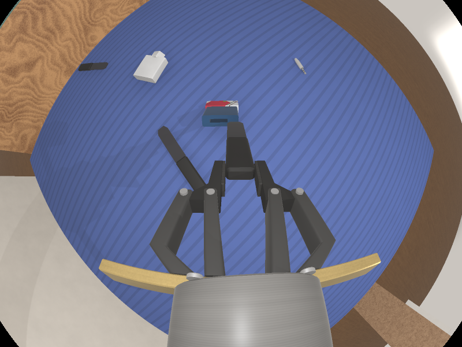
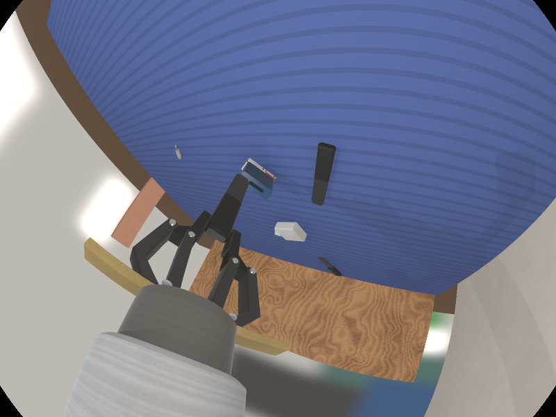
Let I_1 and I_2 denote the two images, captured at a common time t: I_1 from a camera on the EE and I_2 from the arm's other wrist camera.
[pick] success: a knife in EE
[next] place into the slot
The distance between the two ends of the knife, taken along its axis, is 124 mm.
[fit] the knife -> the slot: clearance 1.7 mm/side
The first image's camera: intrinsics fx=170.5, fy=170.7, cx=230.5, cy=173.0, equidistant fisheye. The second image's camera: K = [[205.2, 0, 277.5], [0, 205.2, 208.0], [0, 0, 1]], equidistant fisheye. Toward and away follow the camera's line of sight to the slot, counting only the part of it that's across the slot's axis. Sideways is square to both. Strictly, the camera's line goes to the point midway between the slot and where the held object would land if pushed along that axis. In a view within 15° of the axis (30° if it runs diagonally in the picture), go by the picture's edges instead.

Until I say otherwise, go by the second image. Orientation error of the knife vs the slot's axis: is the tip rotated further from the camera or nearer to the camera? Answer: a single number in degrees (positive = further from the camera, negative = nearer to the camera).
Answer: -2
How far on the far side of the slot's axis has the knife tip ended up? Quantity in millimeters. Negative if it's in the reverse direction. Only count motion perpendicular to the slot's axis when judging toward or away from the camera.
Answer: -8.4
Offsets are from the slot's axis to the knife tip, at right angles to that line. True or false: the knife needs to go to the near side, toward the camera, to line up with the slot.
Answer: False
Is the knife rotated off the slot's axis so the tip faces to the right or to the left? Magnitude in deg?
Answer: 1° right
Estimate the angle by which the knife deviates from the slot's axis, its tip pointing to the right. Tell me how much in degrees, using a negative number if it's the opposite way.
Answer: 1
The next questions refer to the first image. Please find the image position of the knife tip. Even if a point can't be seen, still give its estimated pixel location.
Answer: (234, 122)
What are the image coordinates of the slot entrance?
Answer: (218, 120)
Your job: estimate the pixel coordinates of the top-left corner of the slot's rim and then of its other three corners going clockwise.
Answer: (209, 119), (227, 118), (227, 122), (209, 122)
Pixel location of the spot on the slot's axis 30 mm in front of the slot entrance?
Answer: (216, 129)
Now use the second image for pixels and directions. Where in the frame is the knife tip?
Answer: (243, 176)
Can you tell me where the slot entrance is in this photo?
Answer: (256, 186)
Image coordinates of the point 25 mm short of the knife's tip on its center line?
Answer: (240, 184)
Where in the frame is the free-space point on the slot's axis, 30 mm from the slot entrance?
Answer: (254, 196)
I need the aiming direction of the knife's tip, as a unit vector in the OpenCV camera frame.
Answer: [0.04, -0.51, 0.86]
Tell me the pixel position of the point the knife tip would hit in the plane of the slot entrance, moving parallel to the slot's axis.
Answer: (243, 176)
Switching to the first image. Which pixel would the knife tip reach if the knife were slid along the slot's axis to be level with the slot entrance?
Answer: (234, 121)
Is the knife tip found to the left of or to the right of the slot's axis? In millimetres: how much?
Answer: 21.7 mm right
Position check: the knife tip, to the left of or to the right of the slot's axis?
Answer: Right
